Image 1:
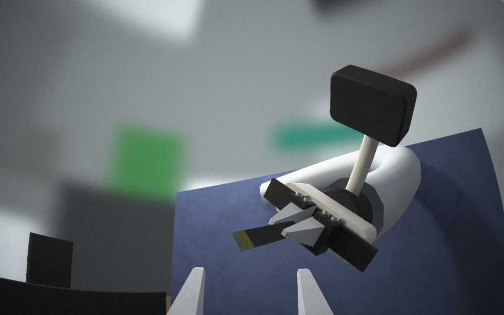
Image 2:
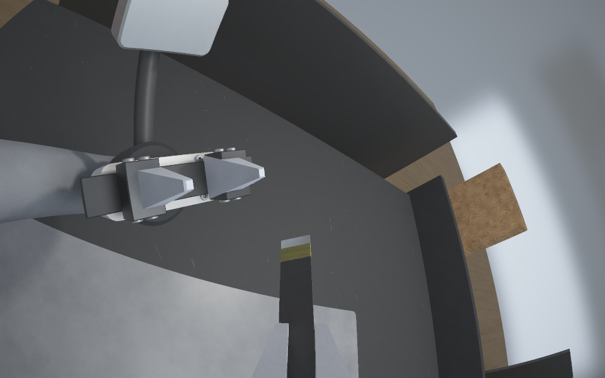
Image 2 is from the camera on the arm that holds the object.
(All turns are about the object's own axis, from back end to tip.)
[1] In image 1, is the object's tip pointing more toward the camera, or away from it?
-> toward

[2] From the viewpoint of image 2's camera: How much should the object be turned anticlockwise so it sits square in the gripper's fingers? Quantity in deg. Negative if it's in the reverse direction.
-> -18
